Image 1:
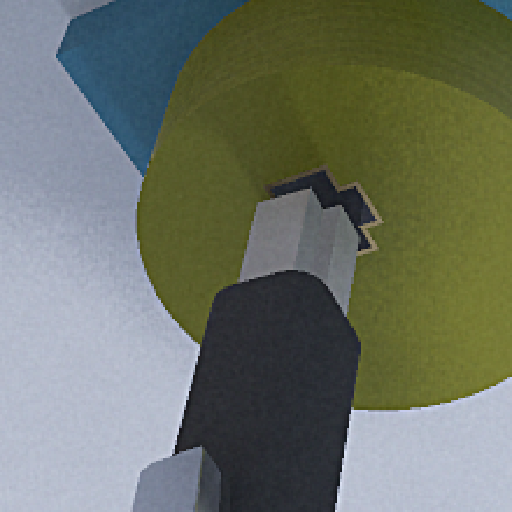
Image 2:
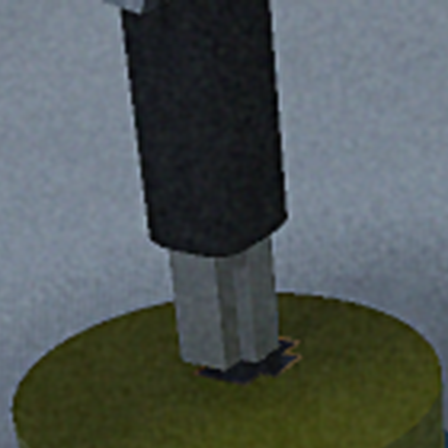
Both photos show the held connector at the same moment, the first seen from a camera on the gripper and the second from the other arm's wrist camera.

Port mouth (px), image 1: (321, 217)
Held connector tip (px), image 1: (306, 232)
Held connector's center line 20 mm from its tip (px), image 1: (280, 356)
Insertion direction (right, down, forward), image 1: [0.12, -0.74, 0.67]
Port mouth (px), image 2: (247, 358)
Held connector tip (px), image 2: (231, 347)
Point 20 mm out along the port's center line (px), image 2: (231, 202)
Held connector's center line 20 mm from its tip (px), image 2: (214, 190)
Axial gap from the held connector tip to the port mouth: 1 mm
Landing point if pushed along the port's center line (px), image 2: (232, 356)
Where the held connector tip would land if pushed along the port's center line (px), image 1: (308, 225)
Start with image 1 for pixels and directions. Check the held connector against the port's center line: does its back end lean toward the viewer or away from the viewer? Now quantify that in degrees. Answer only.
0 deg
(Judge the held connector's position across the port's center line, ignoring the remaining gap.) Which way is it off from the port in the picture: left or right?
Left
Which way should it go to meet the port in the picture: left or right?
Right
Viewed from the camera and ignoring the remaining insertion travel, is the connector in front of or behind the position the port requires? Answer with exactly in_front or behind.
behind
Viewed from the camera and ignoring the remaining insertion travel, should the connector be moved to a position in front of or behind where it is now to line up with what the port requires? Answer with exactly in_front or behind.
in_front
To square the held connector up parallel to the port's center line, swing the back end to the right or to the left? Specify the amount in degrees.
0 deg
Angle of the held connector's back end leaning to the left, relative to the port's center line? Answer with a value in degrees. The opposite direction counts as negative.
0
